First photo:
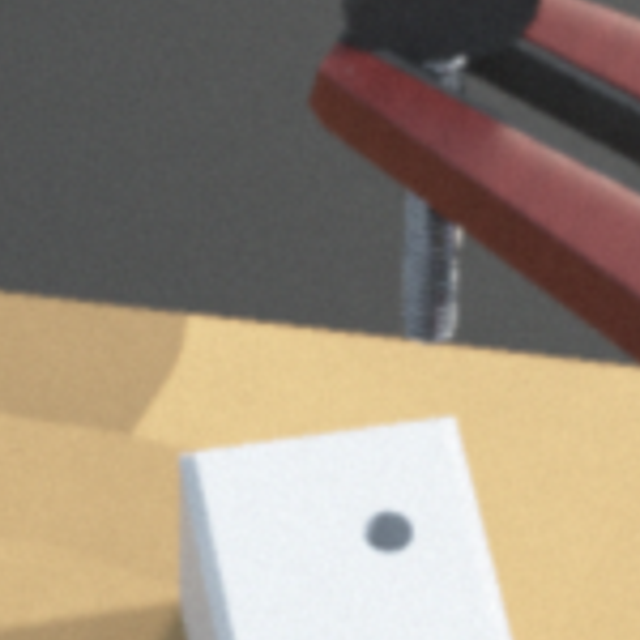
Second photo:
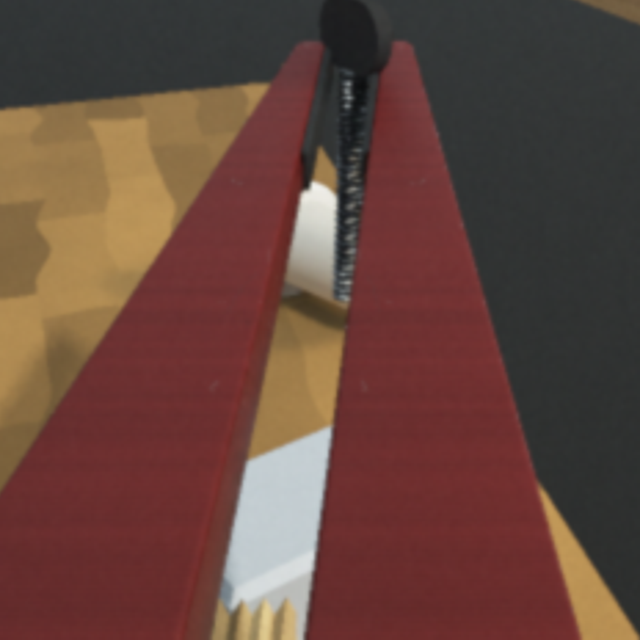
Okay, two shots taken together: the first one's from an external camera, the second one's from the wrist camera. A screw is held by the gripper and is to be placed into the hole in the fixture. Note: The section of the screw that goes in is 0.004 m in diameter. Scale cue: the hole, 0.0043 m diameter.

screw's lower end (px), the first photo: (427, 327)
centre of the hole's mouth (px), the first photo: (388, 532)
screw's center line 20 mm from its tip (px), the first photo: (435, 144)
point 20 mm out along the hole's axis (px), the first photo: (398, 383)
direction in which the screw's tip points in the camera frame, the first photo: [0.00, 0.57, 0.82]
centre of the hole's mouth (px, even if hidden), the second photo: (350, 492)
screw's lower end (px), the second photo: (347, 296)
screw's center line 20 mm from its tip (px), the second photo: (352, 143)
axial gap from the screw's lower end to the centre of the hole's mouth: 28.5 mm
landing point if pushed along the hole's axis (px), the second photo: (348, 503)
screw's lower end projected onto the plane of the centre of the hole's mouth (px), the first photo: (411, 542)
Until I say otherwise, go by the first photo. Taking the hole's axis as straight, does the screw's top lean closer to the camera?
no
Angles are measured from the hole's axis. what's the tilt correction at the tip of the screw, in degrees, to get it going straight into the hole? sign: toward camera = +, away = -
-2.7°
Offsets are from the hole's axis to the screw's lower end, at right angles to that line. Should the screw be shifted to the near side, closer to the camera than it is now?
No
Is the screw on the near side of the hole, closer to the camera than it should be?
Yes
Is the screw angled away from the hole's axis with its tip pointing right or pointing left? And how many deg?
1.2 degrees right
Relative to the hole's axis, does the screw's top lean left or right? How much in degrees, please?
1.2 degrees left
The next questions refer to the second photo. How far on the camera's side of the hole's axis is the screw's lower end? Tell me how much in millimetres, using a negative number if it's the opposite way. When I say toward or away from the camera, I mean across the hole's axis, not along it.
2.1
